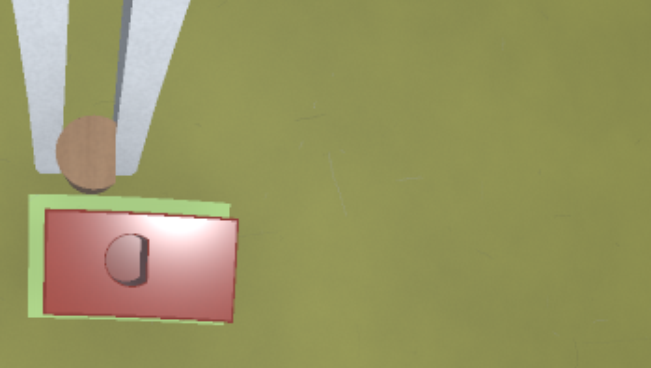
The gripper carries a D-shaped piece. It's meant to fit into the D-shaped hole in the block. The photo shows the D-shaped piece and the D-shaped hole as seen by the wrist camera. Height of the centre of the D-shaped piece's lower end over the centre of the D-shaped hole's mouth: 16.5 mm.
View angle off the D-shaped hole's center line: 6 degrees
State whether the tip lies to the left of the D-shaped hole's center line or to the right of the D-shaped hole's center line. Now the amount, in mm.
11 mm left
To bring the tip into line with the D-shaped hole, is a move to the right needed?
Yes
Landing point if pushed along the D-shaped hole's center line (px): (88, 172)
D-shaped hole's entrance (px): (131, 260)
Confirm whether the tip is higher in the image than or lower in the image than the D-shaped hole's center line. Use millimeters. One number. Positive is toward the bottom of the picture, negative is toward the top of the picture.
-21
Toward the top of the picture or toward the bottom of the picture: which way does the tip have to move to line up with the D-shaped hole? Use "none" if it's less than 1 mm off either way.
Down
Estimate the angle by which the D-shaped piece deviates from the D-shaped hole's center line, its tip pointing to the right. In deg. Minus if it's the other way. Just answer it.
2
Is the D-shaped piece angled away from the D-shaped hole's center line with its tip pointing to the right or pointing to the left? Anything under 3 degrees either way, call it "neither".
neither
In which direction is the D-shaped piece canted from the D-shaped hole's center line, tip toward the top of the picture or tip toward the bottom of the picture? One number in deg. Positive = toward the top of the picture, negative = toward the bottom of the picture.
1
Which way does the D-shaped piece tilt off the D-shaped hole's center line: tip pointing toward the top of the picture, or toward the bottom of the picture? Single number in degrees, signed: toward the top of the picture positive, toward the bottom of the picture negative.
1
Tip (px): (91, 167)
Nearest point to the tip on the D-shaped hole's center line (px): (139, 264)
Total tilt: 2 degrees
